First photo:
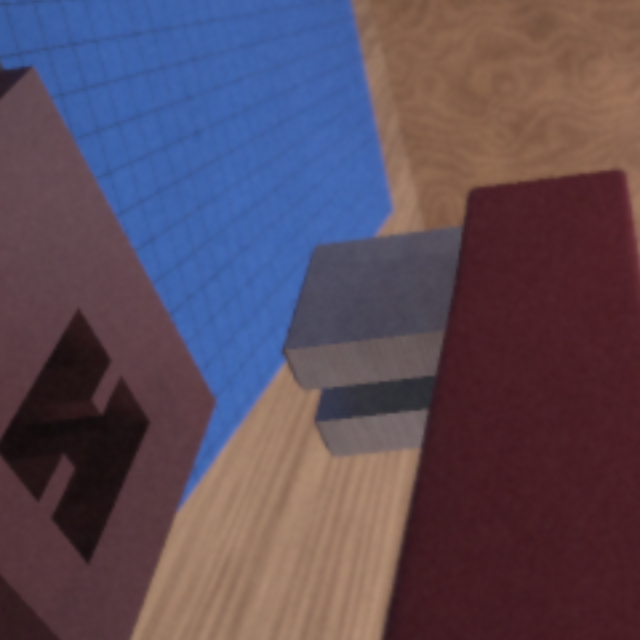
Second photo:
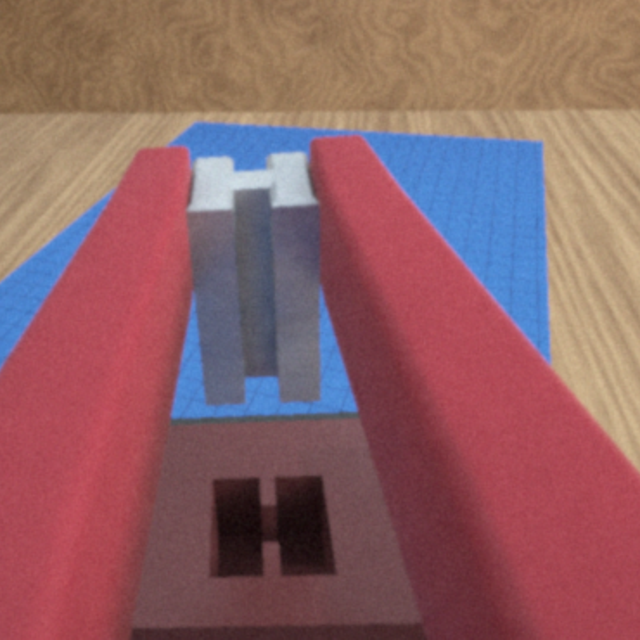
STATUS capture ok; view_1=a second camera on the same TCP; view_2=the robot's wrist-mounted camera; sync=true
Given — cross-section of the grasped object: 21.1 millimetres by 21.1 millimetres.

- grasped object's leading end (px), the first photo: [318, 350]
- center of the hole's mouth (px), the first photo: [83, 433]
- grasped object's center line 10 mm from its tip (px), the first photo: [387, 341]
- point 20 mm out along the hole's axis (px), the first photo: [226, 416]
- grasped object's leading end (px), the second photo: [261, 370]
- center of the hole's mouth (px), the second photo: [269, 523]
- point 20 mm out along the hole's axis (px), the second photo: [265, 449]
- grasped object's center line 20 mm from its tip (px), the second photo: [256, 284]
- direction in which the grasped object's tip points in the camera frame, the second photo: [0.08, 0.89, 0.45]
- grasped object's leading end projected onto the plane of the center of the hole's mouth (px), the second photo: [267, 482]
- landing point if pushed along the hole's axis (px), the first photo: [112, 375]
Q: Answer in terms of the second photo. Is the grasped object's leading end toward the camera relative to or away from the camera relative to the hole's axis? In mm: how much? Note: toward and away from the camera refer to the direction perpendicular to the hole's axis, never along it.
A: away, 10.5 mm
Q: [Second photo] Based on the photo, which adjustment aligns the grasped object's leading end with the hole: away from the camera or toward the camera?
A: toward
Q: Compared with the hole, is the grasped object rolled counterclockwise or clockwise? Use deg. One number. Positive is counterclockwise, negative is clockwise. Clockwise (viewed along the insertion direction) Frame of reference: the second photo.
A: 0
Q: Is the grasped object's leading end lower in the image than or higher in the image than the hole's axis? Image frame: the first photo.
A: higher
